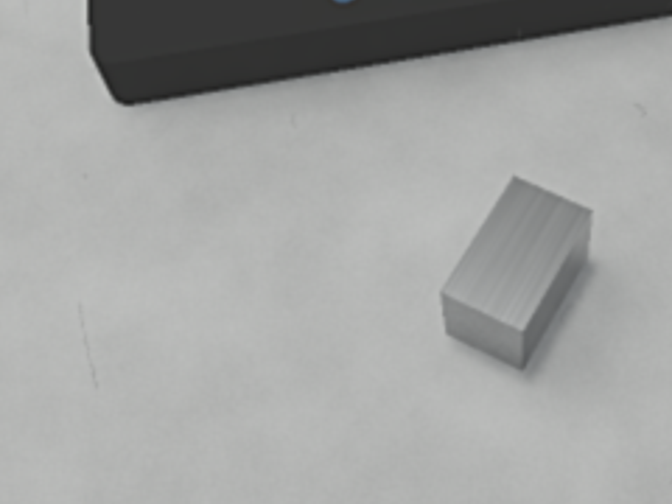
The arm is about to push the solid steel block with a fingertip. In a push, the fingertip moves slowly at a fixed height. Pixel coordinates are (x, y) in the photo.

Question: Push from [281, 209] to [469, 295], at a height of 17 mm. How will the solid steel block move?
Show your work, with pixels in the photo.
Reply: In the photo, it goes mostly right.
The center of mass is at [518, 273]. Projected to the push's height, it's at [518, 262].
The push's line passes below the center of mass.
Pushing right, below the center of mass, turns it counterclockwise.
Answer: It slides, and turns counterclockwise by about 15° (seen from above).
